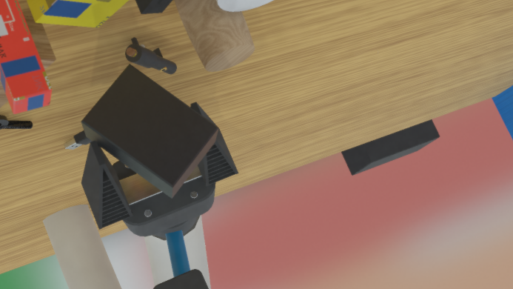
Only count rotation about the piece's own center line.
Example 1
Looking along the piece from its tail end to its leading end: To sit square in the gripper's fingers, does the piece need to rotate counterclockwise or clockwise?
counterclockwise
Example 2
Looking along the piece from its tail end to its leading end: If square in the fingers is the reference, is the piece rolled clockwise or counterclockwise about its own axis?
clockwise
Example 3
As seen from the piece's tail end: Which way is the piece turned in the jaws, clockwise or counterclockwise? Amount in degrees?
clockwise, 32°
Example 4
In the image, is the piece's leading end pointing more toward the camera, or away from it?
toward
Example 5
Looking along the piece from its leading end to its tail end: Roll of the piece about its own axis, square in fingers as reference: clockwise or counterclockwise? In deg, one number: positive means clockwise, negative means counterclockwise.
-32
